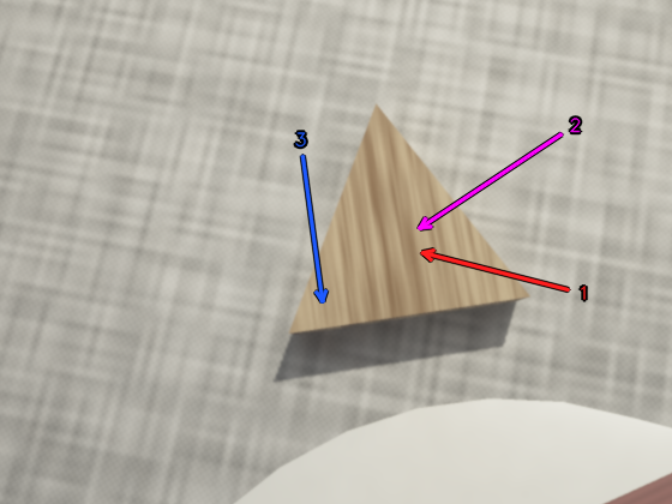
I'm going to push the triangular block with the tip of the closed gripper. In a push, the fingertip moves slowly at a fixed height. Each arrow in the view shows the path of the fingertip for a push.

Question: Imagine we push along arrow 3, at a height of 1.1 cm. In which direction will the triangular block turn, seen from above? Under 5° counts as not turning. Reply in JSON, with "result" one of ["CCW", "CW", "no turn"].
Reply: {"result": "CCW"}
